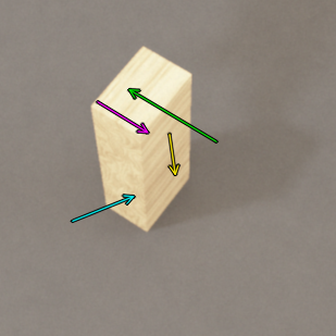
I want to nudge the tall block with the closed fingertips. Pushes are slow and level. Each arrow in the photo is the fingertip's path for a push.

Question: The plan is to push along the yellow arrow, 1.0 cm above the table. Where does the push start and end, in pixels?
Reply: From (169, 133) to (175, 174)

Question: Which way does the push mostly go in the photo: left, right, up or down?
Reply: down

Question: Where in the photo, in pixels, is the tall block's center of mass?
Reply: (145, 145)

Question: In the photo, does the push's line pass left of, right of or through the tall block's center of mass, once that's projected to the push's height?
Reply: Right of it

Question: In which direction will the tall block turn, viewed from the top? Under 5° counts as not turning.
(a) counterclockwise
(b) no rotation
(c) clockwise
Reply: c
